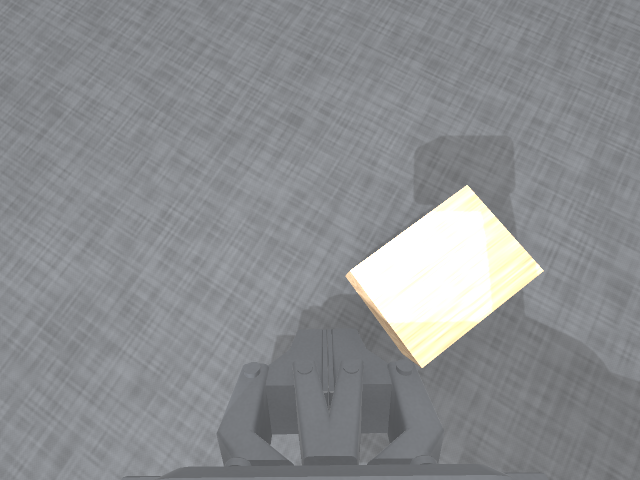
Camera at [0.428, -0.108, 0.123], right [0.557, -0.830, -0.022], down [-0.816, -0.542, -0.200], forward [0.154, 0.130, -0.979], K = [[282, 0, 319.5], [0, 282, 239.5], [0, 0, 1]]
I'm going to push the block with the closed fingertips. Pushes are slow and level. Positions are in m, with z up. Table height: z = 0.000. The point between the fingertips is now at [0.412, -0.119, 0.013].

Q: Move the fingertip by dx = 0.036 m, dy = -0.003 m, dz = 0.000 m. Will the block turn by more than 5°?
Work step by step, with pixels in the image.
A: The push goes from [327, 350] to [385, 272].
In the image, it goes mostly up.
The center of mass is at [433, 273].
The push's line passes left of the center of mass.
Pushing up, left of the center of mass, turns it clockwise.
Answer: Yes

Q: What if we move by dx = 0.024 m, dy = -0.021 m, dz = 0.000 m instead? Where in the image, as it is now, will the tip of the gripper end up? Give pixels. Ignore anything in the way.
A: [408, 328]

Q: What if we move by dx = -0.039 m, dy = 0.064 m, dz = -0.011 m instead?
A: [146, 336]
